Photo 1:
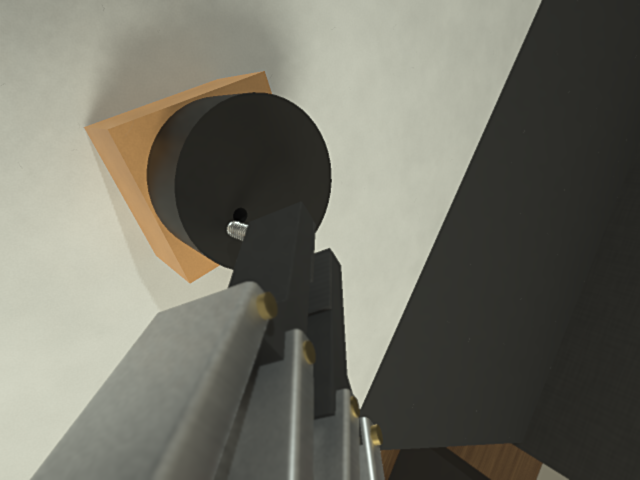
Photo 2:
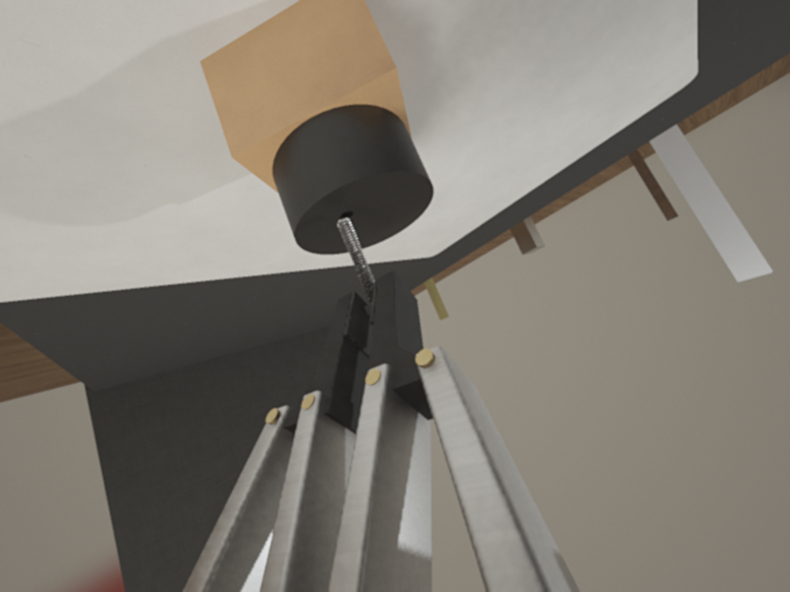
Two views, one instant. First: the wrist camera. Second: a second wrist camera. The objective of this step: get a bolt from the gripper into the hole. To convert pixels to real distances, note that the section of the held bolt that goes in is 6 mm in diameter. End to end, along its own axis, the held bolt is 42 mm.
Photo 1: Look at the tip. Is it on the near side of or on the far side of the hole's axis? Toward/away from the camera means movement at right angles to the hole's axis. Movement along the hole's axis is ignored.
Near side
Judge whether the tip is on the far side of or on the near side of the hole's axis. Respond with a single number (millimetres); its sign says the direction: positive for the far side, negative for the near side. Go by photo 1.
-3.4
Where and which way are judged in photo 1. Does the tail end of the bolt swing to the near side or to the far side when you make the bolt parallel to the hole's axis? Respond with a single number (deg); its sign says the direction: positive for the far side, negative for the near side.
-2
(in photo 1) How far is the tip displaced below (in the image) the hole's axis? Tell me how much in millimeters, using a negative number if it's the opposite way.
5.7
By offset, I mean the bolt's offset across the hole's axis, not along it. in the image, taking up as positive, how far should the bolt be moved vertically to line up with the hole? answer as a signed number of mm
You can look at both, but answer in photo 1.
+5.7 mm
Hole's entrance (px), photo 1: [240, 215]
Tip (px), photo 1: [233, 228]
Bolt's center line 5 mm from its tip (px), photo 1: [240, 231]
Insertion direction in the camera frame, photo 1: [-0.62, -0.23, 0.75]
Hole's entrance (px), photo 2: [346, 215]
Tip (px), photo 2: [343, 221]
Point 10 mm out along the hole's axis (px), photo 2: [354, 234]
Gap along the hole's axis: 5.2 mm
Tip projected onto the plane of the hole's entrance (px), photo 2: [338, 210]
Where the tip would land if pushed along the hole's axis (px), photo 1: [227, 226]
